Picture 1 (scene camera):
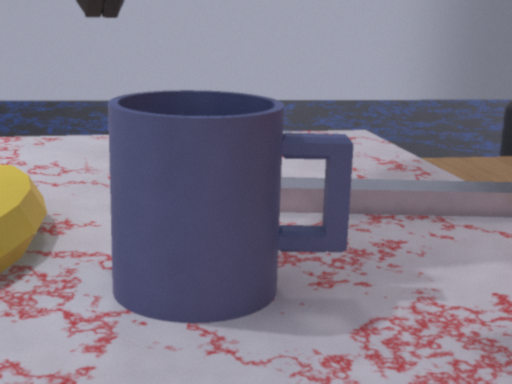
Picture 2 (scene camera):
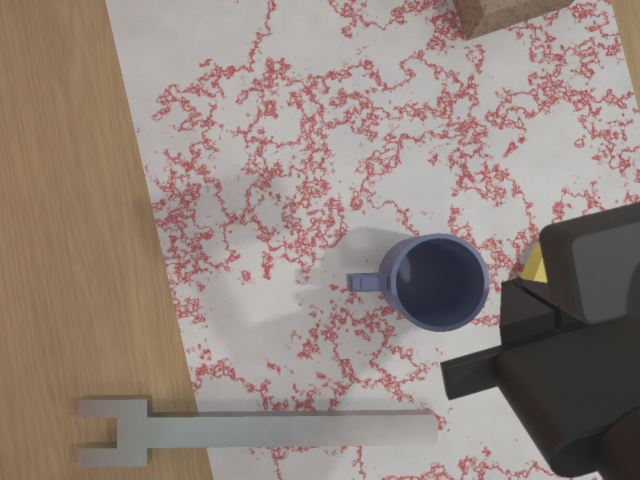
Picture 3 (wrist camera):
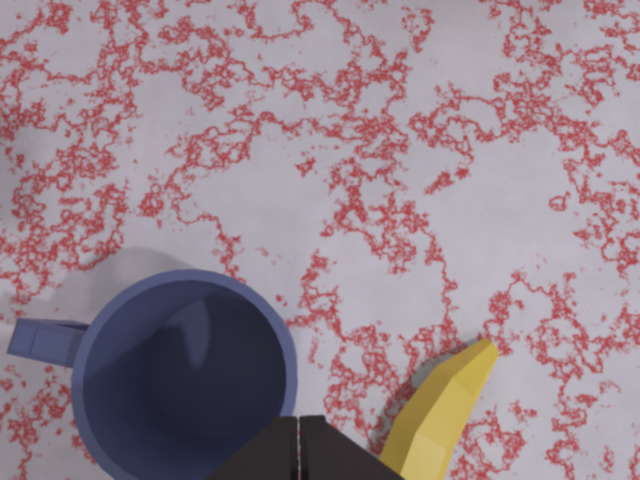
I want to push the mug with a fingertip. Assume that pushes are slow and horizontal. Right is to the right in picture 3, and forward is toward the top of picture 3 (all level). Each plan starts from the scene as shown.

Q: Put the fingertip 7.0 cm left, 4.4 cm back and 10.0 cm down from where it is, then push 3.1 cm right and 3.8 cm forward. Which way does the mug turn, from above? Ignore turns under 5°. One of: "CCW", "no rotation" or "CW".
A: CCW

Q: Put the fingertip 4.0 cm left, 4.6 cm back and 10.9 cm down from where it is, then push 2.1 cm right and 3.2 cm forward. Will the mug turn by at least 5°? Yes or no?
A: Yes

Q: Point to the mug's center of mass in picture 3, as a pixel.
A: [193, 366]

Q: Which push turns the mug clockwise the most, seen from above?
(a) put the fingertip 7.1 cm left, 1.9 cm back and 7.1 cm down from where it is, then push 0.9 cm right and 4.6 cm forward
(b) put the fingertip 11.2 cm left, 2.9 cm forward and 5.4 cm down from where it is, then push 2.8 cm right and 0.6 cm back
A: (a)

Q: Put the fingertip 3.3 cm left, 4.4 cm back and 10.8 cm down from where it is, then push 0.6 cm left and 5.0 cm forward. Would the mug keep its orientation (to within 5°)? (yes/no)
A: yes

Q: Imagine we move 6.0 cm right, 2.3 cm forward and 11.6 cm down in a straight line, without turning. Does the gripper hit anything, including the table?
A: Yes.

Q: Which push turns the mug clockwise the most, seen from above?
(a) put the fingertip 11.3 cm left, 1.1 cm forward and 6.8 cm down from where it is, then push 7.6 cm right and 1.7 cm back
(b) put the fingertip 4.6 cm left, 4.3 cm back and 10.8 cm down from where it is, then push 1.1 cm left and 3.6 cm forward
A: (b)
